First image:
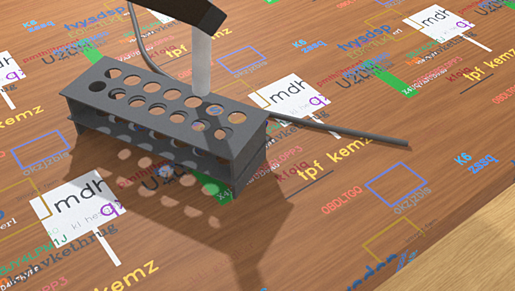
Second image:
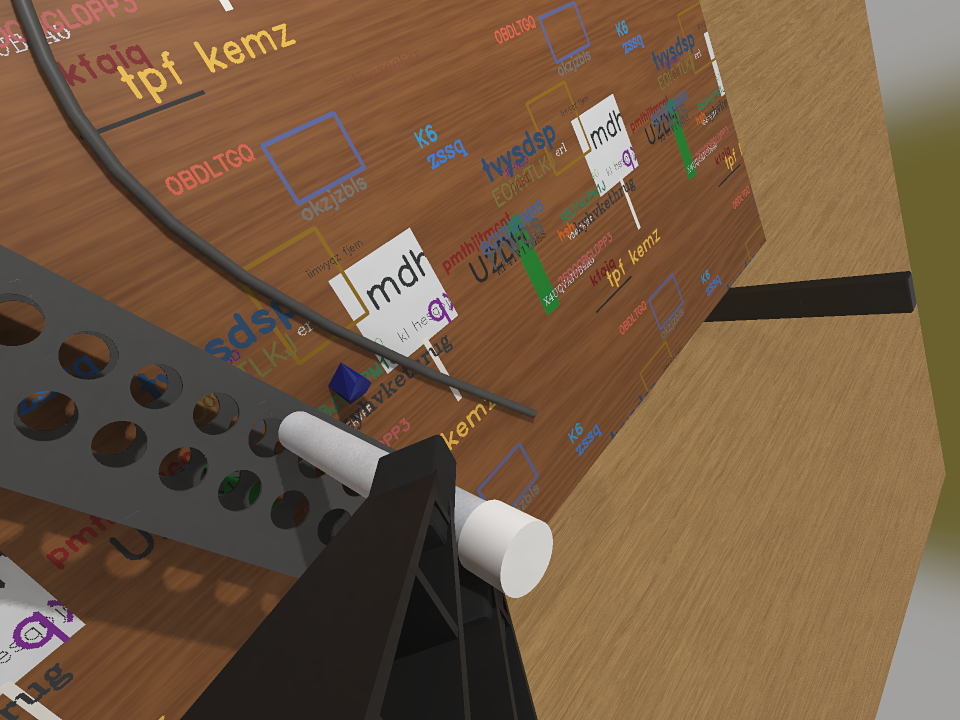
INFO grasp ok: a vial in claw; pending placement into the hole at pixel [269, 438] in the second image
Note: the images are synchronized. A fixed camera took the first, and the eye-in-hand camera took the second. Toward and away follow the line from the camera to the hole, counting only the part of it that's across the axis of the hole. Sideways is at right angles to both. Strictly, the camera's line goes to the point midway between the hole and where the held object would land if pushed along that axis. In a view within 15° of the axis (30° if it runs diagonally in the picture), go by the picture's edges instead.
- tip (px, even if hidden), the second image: [296, 429]
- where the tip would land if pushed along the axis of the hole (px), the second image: [288, 427]

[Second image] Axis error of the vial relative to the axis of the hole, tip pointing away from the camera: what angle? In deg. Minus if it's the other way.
-9

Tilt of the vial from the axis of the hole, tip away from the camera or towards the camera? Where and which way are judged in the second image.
towards
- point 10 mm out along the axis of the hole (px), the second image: [278, 441]
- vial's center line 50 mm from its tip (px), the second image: [374, 473]
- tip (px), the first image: [200, 90]
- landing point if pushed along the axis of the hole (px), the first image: [201, 98]
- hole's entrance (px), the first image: [193, 101]

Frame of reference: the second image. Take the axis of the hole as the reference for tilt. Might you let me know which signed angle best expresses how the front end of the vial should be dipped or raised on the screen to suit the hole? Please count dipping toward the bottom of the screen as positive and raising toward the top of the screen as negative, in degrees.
+6°
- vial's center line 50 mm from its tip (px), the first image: [201, 44]
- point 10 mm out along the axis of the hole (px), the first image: [191, 91]

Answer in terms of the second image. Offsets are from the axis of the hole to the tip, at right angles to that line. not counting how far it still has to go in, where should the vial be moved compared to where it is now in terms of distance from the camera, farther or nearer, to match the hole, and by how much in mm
nearer, 5 mm

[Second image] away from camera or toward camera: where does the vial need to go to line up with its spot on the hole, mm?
toward camera, 5 mm

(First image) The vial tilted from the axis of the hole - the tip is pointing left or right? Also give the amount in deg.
left, 4°
